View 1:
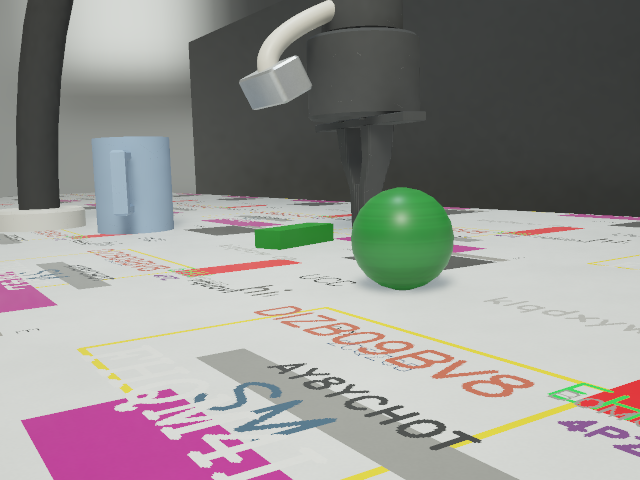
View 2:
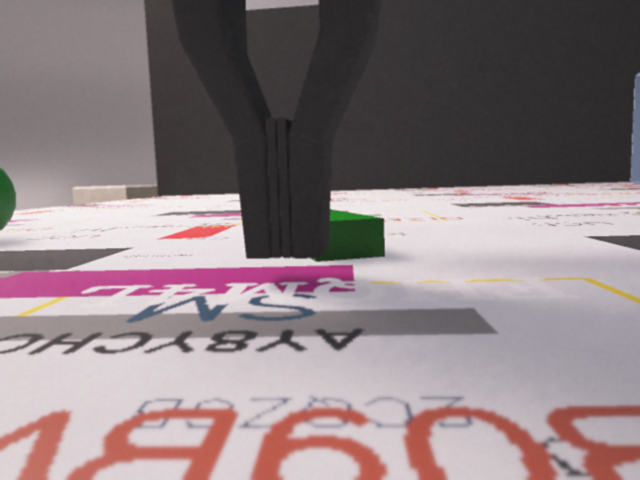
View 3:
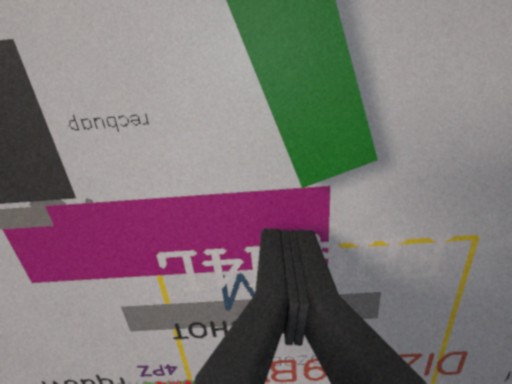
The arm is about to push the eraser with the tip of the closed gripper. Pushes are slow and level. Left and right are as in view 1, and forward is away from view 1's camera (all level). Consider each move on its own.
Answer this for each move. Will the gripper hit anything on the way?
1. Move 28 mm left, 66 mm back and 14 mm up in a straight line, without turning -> No.
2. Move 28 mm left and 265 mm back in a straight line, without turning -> Yes.
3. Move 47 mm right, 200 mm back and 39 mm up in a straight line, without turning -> No.
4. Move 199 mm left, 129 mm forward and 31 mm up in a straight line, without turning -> Yes.
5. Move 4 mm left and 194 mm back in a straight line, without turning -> Yes.
